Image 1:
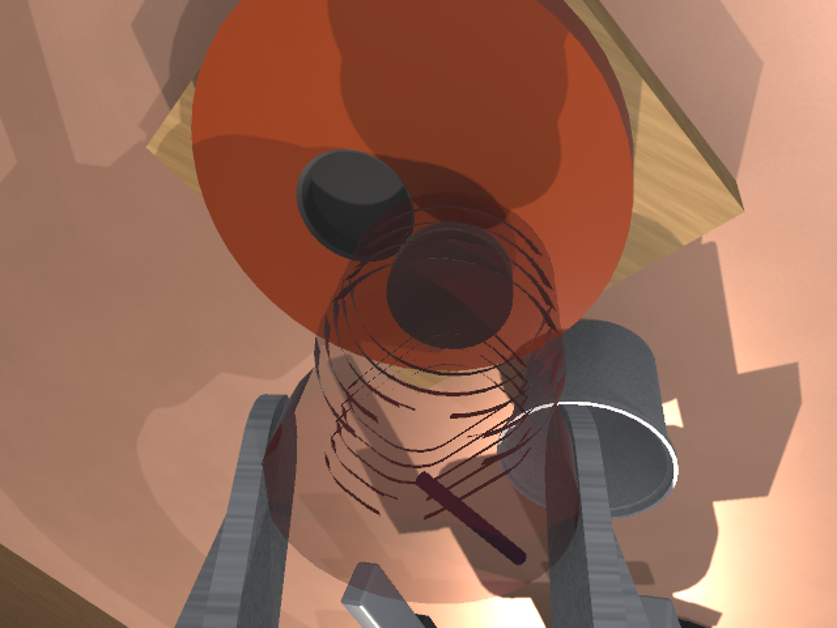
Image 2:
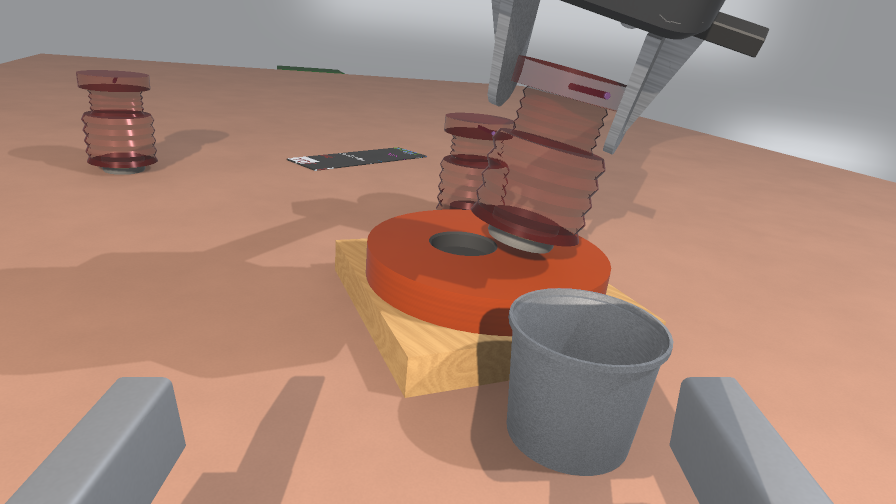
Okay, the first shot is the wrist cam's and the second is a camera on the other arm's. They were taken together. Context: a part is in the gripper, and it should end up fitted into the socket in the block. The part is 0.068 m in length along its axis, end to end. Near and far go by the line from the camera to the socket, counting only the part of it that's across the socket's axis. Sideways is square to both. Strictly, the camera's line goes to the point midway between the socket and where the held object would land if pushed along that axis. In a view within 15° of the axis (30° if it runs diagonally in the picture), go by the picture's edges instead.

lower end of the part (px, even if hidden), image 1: [452, 274]
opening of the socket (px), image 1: [354, 208]
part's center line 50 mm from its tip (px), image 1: [429, 419]
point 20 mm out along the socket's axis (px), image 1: [323, 251]
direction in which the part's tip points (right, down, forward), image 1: [0.12, -0.52, 0.84]
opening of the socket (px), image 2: [463, 243]
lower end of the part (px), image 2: [519, 240]
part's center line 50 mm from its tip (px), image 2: [559, 119]
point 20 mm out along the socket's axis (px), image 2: [468, 199]
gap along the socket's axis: 9.9 mm
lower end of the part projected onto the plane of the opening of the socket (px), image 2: [516, 262]
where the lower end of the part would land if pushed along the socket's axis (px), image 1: [461, 252]
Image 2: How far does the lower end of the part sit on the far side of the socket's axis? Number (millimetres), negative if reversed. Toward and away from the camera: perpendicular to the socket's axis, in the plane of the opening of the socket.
-15.4
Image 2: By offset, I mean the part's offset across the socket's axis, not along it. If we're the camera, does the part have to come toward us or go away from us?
away from us
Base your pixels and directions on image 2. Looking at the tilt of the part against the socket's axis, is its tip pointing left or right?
left
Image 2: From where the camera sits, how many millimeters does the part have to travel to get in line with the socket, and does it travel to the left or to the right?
23.4 mm, to the left
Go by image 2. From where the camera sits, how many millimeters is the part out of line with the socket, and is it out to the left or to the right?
23.4 mm, to the right
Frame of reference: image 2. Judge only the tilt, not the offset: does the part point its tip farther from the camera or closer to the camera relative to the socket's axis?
closer
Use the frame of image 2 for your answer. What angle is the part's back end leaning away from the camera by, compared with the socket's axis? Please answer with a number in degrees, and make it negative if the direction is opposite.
4
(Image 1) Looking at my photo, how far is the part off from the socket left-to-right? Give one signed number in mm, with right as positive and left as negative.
+27.7 mm
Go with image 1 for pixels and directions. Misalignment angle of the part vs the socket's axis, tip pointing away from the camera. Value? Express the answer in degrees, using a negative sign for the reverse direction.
9
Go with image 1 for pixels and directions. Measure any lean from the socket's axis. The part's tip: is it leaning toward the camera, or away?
away
